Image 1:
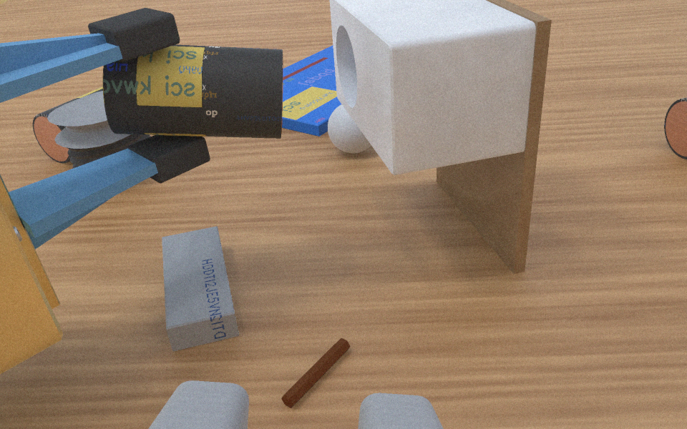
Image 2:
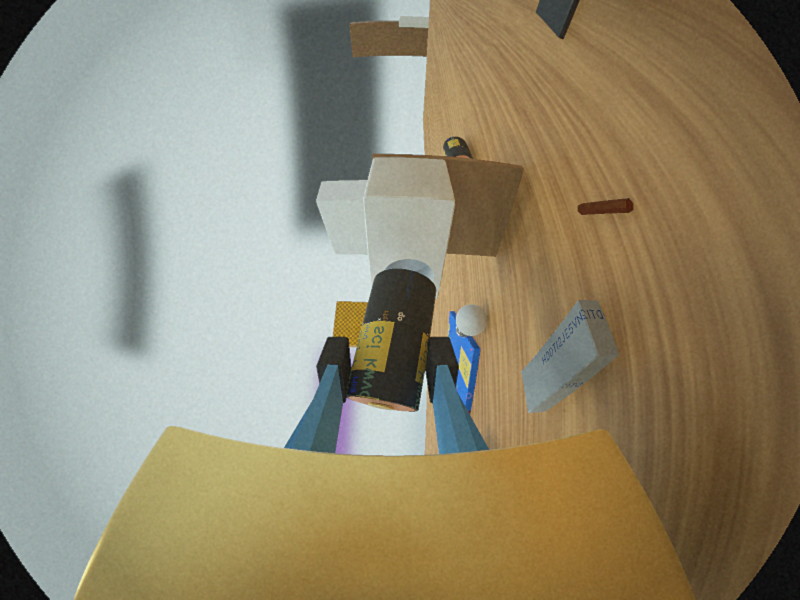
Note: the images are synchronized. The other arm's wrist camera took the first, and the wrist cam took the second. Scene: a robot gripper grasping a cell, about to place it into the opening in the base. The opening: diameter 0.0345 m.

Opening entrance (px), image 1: [346, 67]
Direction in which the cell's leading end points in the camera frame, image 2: [0.18, -0.87, 0.45]
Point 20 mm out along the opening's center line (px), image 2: [408, 301]
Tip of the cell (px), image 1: [282, 94]
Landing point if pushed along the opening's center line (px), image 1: [364, 82]
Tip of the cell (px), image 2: [404, 286]
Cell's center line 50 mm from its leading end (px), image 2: [386, 381]
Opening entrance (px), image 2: [408, 277]
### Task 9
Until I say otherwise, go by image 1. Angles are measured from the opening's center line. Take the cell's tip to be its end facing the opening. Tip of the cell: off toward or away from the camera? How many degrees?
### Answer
Toward, 6.1°
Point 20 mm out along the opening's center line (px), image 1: [300, 73]
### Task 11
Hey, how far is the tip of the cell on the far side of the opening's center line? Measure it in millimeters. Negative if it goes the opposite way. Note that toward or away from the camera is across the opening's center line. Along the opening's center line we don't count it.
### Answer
-27.7
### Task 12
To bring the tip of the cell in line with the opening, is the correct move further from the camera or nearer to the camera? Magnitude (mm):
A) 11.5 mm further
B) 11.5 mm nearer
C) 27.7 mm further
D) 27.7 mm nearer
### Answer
C
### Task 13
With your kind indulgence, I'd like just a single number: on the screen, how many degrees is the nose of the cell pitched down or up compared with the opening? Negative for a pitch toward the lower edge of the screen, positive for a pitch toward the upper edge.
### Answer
-10.6°
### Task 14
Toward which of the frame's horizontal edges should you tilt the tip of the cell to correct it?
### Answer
Toward the top edge
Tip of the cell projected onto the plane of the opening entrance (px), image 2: [405, 245]
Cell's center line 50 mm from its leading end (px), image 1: [145, 89]
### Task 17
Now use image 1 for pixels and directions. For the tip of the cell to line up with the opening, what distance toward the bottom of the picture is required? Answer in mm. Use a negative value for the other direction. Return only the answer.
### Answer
-6.9
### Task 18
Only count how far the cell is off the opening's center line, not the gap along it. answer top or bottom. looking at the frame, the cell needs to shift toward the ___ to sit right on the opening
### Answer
top
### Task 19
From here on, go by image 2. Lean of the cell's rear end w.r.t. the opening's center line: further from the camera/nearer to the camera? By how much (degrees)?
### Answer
Further, 9.1°
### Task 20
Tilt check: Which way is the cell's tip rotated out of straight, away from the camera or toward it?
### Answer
The tip is rotated 9.1° toward the camera.
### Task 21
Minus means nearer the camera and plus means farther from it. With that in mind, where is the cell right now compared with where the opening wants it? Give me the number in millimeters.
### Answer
-28.5 mm
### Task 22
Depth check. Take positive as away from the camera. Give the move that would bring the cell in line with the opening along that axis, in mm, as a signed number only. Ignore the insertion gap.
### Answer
+28.5
